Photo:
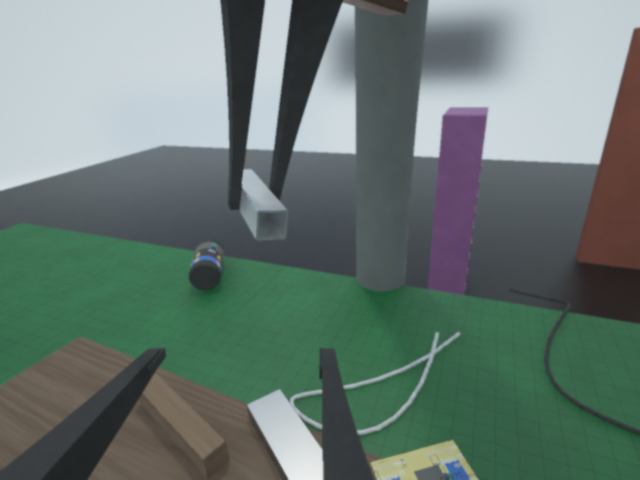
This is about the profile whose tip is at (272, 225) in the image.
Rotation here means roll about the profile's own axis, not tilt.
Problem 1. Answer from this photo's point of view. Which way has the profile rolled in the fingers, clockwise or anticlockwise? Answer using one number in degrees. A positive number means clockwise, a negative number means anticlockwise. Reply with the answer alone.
-4.0
